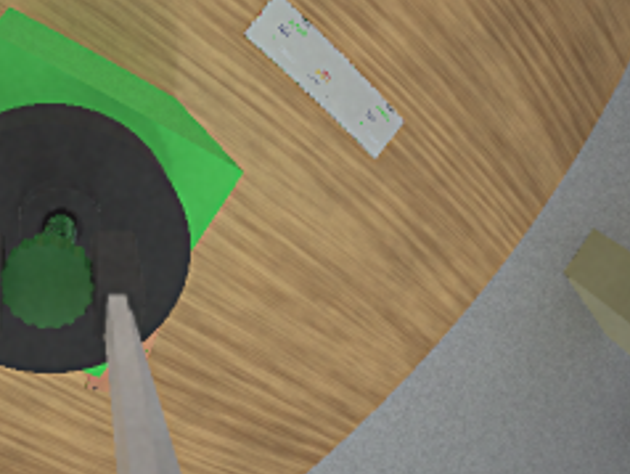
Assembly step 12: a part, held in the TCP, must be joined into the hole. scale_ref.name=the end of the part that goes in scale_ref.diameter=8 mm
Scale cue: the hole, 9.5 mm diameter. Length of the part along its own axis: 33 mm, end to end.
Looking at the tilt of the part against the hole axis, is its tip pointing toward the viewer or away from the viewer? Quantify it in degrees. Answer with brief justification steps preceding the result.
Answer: If it were straight, the part would be seen about 25° from end-on
It's seen about 21° from end-on
Its rear end leans 25 - 21 = 4° toward the viewer, so its tip points away from the viewer
Final answer: away, 4°
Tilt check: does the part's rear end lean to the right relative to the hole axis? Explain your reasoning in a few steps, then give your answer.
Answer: Tip at [60, 229]
30 mm back along its center line: [48, 280]
If it were straight, that would be at [63, 290]
The difference has a component of 15.2 px to the left
At about 4.84 px/mm, that's 15.2 / 4.84 = 3.1 mm
Its rear end leans asin(3.1 / 30) = 6° that way, so its tip points to the right
Final answer: no
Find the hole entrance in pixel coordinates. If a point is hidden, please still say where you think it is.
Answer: [60, 227]
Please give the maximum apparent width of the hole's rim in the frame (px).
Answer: 37 px
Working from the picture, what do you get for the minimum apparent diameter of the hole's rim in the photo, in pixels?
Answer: 33 px
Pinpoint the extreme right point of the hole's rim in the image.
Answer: [78, 226]
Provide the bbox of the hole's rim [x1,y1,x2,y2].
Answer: [42, 210, 78, 243]
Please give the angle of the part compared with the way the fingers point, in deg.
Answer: 17°
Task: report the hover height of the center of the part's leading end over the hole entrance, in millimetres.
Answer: 2.7 mm
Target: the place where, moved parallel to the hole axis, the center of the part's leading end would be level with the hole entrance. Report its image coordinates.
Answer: [60, 225]
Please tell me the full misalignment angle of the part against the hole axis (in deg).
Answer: 8°
